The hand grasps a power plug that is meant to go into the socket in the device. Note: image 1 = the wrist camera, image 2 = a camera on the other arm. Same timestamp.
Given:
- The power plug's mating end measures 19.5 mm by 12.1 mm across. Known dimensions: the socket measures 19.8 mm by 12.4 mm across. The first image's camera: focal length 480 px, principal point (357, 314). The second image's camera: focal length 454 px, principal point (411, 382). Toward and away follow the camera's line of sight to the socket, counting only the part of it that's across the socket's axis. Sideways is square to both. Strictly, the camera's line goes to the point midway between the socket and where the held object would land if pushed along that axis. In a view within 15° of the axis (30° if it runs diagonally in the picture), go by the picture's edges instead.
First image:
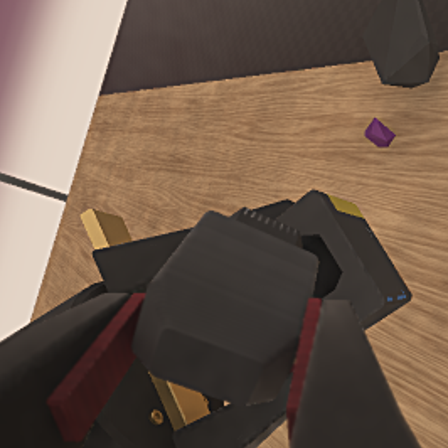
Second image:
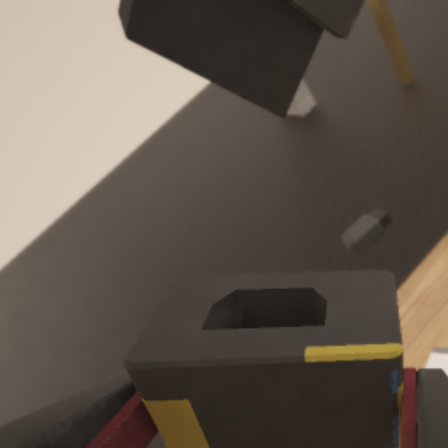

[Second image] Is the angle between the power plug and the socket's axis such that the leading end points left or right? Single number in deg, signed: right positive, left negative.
-32
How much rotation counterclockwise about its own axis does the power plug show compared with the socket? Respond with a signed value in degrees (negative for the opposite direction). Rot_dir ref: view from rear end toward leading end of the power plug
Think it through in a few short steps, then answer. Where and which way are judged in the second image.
Across its leading end, its midline runs from (118, 18) to (272, 99)
Matched to the socket, that would run from (123, 10) to (274, 110)
So it's rolled about 25° counterclockwise
Answer: 25
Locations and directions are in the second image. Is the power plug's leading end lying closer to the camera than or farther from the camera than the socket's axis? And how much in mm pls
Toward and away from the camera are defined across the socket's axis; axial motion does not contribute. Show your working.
The second image: leading end at (204, 63), socket at (269, 307)
The first image: leading end at (263, 240), socket at (315, 264)
Let g be the gap along the axis, d the offset away from the second image's camera, and s the offset to the right in the second image
s ≈ -1.1 mm
In the second image it looks 32.3 mm out along the axis: 0.85 g + 0.52 d = 32.3
In the first image it looks 12.4 mm out along the axis: 0.44 g - 0.57 d - 0.69 s = 12.4
Solving: g = 34.3 mm, d = 6.1 mm
Answer: 6.1 mm farther
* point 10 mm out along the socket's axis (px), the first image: (300, 264)
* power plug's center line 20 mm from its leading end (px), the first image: (245, 280)
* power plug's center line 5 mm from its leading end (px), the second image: (217, 23)
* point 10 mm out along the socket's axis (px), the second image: (256, 253)
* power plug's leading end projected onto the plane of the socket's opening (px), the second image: (258, 290)
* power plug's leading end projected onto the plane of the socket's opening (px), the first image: (324, 246)
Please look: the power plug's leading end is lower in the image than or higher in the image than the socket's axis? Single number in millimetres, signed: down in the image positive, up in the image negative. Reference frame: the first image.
-5.5
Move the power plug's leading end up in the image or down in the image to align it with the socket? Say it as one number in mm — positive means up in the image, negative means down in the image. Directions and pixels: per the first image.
-5.5
